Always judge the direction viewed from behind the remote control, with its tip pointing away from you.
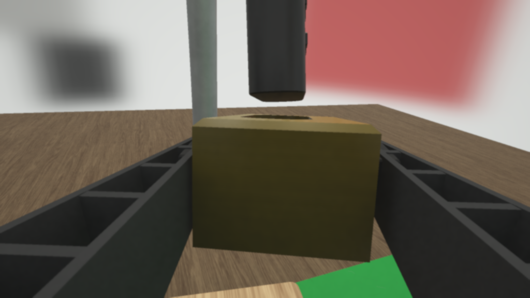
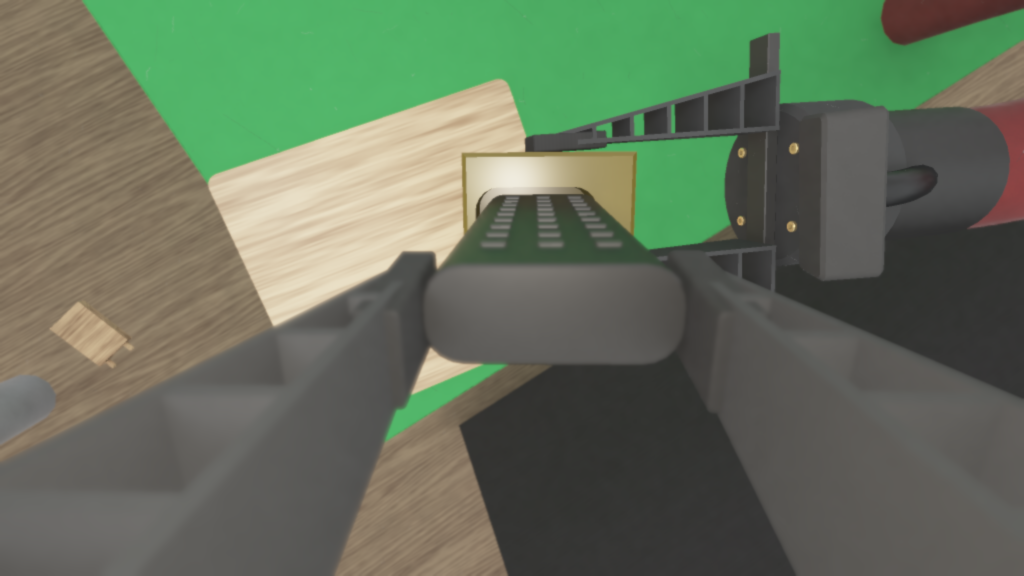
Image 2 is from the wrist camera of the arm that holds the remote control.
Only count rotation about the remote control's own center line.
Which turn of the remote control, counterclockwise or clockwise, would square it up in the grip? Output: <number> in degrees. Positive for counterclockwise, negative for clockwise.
0
